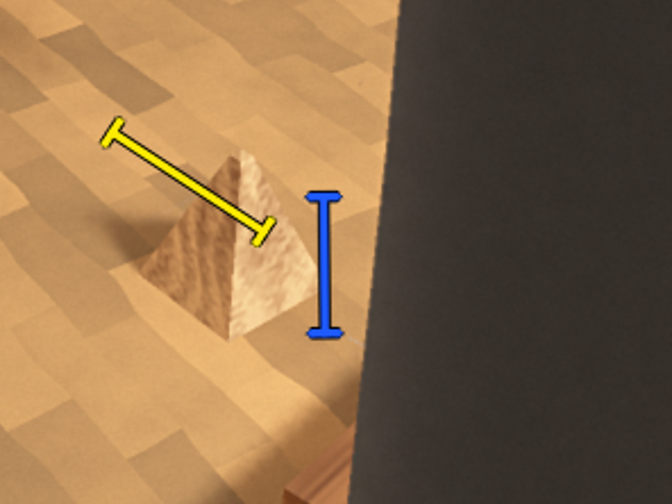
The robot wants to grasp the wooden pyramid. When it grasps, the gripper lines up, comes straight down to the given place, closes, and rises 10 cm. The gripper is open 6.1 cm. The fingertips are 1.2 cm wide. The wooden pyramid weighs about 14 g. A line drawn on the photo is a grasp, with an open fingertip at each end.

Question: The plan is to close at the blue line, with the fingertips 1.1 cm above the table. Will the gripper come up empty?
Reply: Yes
